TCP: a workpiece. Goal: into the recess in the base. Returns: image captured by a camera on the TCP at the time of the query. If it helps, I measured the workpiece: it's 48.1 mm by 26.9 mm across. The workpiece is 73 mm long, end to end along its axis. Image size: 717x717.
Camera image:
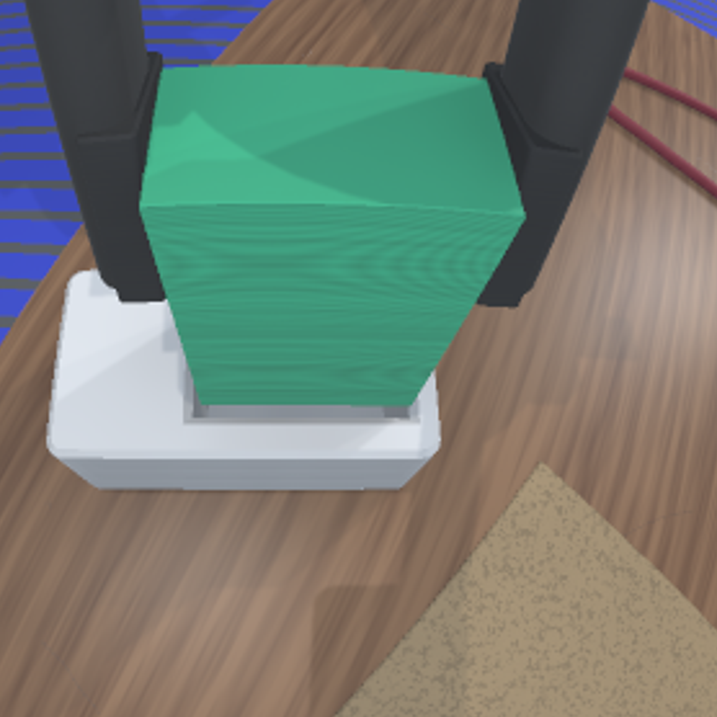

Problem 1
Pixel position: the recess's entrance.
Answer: [301, 356]
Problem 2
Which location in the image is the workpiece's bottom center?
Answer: [306, 351]
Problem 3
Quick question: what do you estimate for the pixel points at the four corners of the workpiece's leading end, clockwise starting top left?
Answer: [205, 302], [402, 303], [410, 406], [201, 405]
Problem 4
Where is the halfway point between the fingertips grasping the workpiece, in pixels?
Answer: [320, 247]
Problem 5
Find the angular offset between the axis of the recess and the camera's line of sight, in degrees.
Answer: 24°
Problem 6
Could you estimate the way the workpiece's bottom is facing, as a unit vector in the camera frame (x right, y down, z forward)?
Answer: [0.00, 0.27, 0.96]
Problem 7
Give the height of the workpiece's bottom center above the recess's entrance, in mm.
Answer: 1.4 mm
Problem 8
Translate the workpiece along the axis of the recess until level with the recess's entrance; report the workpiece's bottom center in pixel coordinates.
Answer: [305, 354]
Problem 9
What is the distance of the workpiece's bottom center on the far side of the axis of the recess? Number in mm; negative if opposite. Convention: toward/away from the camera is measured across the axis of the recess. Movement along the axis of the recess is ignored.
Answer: 0.6
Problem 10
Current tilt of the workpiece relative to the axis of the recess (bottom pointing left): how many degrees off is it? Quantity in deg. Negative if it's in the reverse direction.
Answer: 0
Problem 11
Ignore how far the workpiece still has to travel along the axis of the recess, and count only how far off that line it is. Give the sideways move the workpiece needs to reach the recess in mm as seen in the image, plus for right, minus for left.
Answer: -1.0 mm
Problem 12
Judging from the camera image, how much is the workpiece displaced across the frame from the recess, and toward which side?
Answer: 1.0 mm toward the right
